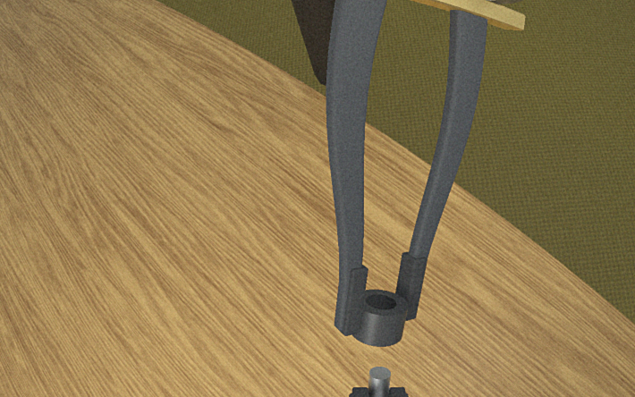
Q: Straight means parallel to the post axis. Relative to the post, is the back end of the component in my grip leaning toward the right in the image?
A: Yes
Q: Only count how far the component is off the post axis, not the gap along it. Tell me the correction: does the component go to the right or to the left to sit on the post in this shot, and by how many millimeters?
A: To the right, 2.6 millimeters
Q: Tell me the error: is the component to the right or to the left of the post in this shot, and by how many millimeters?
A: To the left, 2.6 millimeters
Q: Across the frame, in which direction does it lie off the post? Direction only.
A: left
